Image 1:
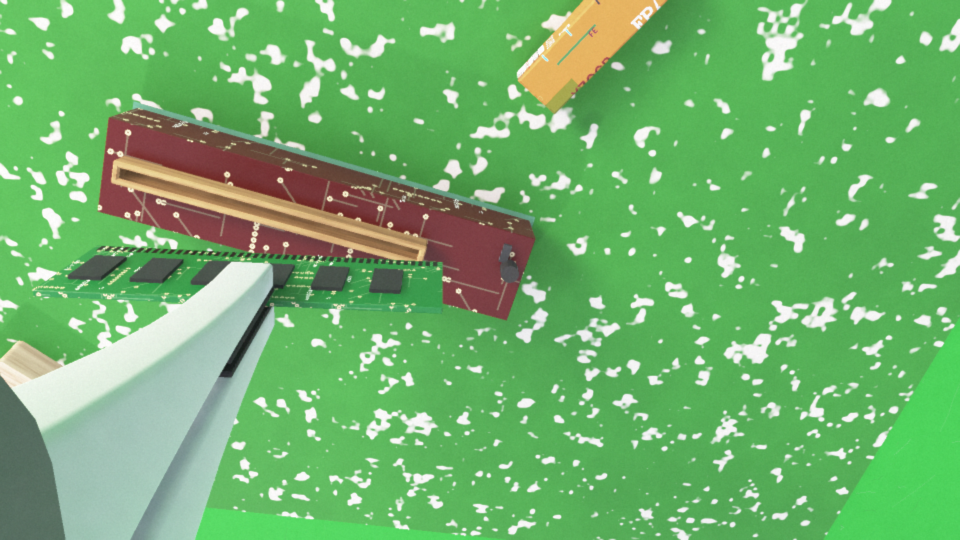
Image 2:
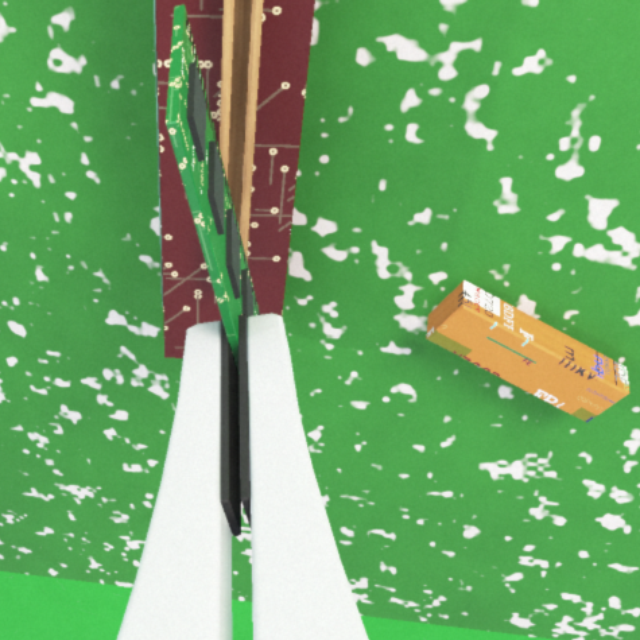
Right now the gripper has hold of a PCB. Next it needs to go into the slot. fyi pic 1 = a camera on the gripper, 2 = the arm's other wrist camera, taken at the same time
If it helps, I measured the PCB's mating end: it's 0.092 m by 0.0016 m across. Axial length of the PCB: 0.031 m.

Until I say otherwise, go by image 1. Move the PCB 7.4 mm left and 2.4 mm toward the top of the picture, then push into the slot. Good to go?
No. Twist the PCB 13 degrees clockwise, as seen from its back end. Then make that move, and guide it straight in.
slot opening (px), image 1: [272, 215]
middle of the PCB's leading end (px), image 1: [273, 256]
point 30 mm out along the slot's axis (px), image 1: [245, 247]
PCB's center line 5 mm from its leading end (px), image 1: [268, 262]
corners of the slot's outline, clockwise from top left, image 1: [121, 168], [417, 250], [414, 260], [120, 179]
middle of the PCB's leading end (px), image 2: [236, 233]
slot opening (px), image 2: [238, 108]
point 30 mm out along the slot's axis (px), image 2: [238, 197]
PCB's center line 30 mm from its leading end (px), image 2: [237, 350]
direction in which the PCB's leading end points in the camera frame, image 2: [0.03, -0.74, 0.67]
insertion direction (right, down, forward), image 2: [0.04, -0.73, 0.68]
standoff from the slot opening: 30.7 mm
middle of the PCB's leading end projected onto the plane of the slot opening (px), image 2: [236, 140]
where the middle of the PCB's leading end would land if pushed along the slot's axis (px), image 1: [297, 222]
